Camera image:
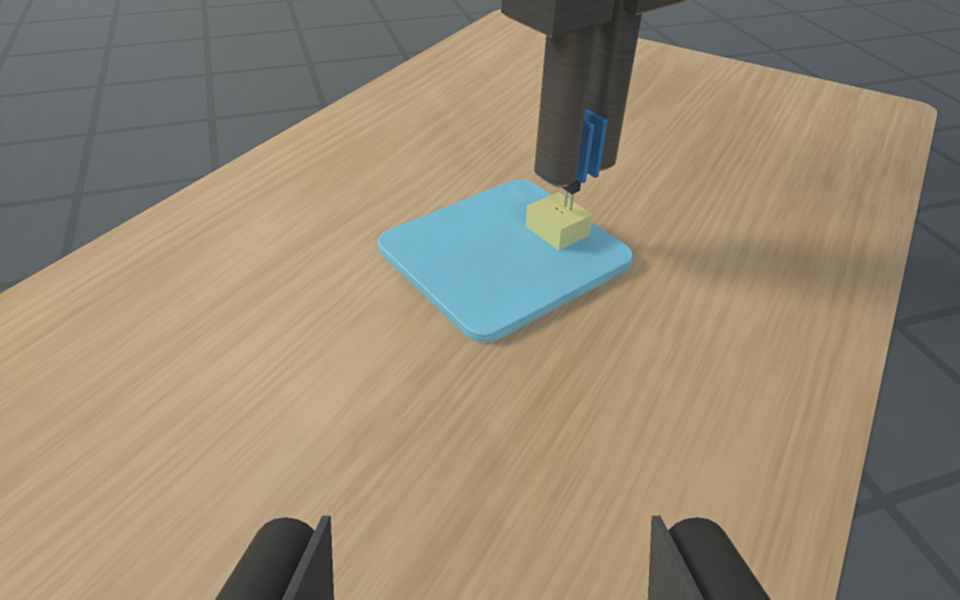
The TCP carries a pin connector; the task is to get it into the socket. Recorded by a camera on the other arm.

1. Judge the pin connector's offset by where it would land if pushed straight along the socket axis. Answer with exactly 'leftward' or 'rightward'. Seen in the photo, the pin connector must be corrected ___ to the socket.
leftward
